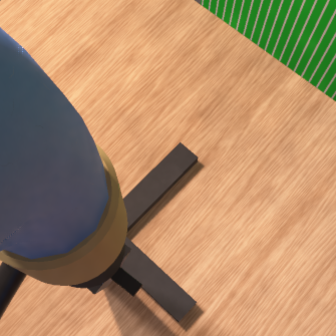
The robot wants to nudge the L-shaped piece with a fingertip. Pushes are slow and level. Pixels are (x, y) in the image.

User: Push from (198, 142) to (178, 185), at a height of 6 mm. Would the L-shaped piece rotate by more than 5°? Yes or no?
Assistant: No
